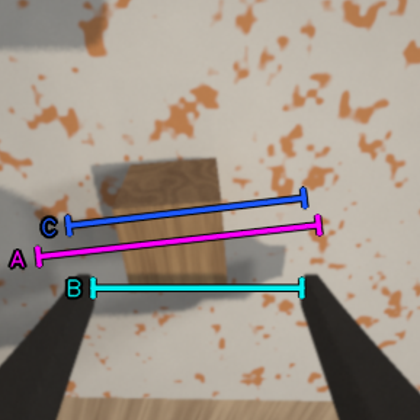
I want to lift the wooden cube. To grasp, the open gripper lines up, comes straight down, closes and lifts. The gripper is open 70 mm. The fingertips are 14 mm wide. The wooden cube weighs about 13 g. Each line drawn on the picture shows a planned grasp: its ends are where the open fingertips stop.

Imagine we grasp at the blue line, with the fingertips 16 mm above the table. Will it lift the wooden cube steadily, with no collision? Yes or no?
Yes
